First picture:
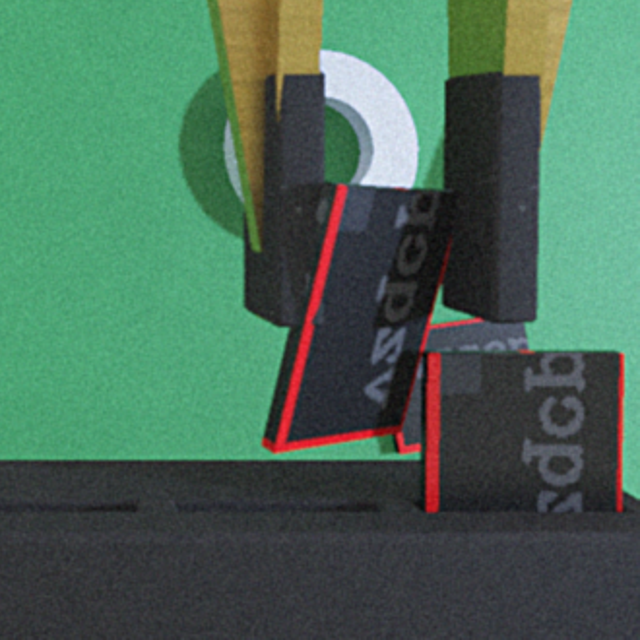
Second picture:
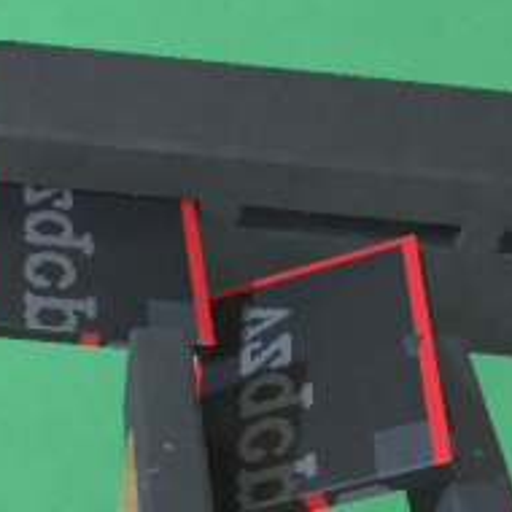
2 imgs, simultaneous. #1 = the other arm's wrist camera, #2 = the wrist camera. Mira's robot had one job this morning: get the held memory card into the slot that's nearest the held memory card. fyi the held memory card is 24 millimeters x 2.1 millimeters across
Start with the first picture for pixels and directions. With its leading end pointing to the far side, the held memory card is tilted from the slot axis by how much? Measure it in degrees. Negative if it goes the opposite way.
5

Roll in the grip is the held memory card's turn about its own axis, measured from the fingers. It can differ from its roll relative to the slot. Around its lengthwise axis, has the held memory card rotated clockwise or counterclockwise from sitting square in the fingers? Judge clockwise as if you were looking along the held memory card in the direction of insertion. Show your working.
Across its leading end, its midline runs from [327, 436] to [340, 443]
Square in the fingers, that would run from [330, 436] to [337, 443]
So it's rolled about 28° counterclockwise
Answer: Counterclockwise

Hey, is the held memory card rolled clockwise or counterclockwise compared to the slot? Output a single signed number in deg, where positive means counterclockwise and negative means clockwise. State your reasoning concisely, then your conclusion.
Across its leading end, its midline runs from [327, 436] to [340, 443]
Matched to the slot, that would run from [331, 436] to [336, 443]
So it's rolled about 34° counterclockwise
Answer: 34

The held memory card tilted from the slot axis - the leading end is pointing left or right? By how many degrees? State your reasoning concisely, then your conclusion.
Leading end at [334, 439]
30 mm back along its center line: [393, 204]
If it were straight, that would be at [336, 195]
The difference has a component of 55.9 px right
At about 8.85 px/mm, that's 55.9 / 8.85 = 6.3 mm
Its rear end leans asin(6.3 / 30) = 12° that way, so its leading end points left
Answer: 12° left
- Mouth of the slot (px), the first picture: [278, 505]
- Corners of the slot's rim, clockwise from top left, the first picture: [173, 500], [375, 500], [385, 510], [178, 510]
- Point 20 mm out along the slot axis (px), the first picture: [279, 345]
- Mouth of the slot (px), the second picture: [349, 229]
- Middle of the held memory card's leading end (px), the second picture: [308, 273]
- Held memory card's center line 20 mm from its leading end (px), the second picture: [314, 403]
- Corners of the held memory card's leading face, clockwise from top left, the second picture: [201, 296], [414, 233], [421, 249], [208, 311]
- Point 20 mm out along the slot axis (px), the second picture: [389, 373]
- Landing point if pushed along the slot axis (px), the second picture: [295, 215]
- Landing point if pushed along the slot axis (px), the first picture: [333, 508]
